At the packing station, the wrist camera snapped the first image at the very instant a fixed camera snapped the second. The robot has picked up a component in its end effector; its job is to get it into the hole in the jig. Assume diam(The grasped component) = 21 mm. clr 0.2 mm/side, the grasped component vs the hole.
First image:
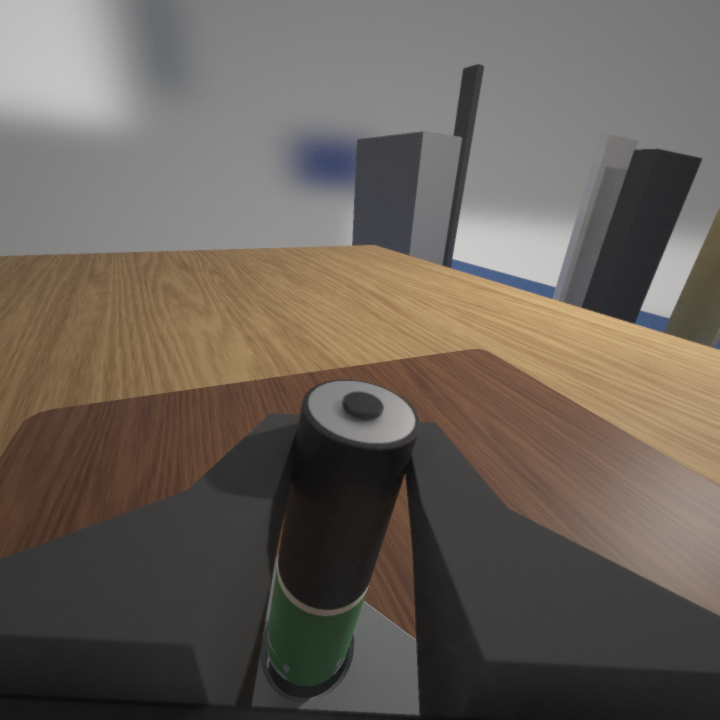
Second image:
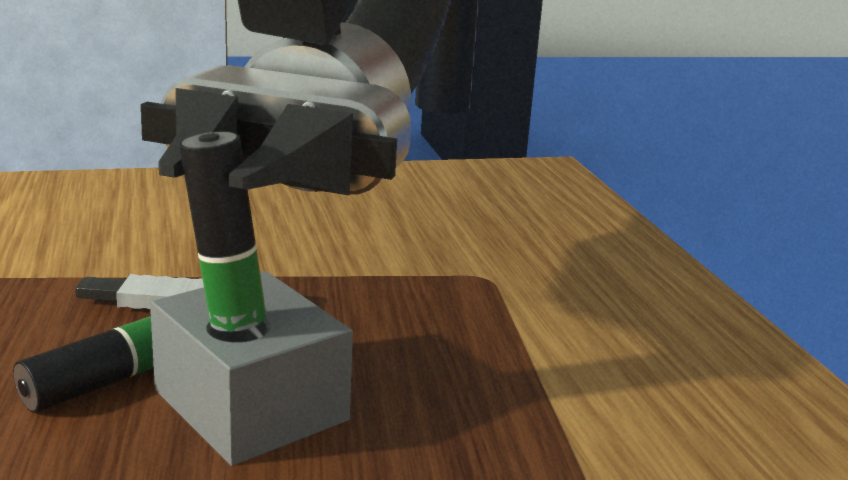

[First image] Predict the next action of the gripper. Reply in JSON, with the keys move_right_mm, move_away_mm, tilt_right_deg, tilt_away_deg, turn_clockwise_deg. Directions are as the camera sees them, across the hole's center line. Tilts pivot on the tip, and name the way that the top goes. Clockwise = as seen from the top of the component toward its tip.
{"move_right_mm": 0.0, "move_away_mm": 0.0, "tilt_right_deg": -8, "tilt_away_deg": 0, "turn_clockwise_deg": 0}
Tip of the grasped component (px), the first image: (308, 636)
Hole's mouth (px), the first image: (308, 643)
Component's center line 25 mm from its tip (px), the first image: (323, 573)
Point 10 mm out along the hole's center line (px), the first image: (308, 620)
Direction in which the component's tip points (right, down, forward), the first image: [-0.19, 0.89, 0.42]
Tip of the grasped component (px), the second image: (238, 319)
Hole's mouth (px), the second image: (238, 326)
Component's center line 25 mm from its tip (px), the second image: (228, 258)
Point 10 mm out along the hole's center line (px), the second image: (238, 303)
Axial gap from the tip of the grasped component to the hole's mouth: 3.2 mm
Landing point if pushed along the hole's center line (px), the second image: (238, 326)
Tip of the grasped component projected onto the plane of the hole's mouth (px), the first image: (308, 643)

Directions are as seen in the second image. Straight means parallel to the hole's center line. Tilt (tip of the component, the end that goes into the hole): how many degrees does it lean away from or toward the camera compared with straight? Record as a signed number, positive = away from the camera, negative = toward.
-2.9°

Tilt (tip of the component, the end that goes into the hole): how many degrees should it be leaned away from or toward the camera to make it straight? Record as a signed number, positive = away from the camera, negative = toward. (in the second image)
2.9°

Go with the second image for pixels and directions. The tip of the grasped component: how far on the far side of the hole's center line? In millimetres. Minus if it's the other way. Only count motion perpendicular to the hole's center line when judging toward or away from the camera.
0.0
